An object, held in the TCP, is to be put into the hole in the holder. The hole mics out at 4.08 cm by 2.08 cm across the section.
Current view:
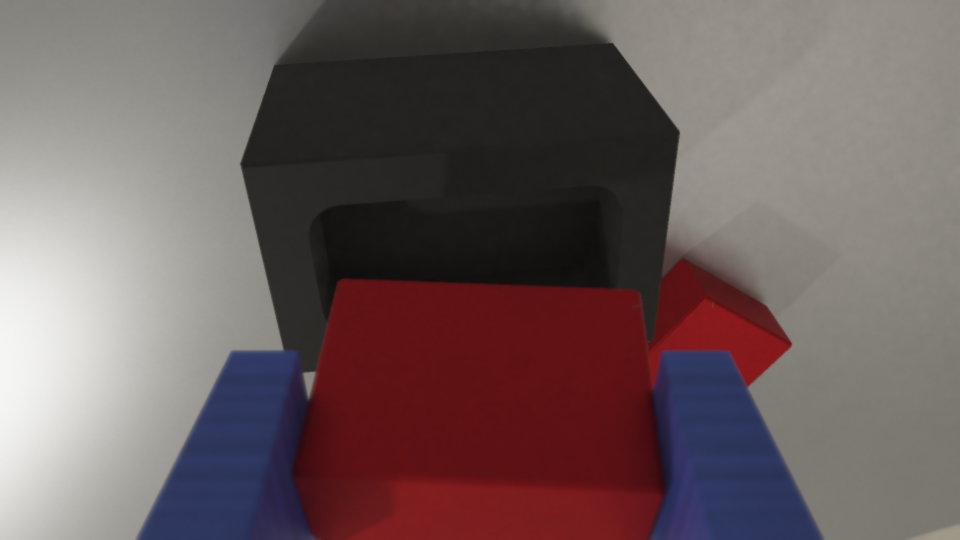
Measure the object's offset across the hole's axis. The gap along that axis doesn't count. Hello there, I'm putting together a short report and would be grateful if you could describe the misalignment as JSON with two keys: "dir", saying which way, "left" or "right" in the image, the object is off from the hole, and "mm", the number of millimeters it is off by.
{"dir": "right", "mm": 1.0}
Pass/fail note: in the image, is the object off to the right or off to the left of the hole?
Off to the right
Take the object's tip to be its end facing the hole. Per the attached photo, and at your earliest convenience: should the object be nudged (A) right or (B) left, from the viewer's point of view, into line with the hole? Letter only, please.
B
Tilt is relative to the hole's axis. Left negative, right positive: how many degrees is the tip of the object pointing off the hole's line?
10°
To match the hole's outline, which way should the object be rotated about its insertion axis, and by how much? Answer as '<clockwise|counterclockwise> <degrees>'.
counterclockwise 2
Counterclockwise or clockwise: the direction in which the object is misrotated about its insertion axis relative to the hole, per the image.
clockwise
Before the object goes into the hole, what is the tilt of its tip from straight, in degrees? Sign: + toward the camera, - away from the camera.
+10°
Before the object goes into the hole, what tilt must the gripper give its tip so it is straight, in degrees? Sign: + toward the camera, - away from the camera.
-10°
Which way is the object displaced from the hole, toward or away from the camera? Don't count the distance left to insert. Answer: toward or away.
toward
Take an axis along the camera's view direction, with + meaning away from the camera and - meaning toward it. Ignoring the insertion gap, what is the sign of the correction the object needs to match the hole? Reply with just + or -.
+
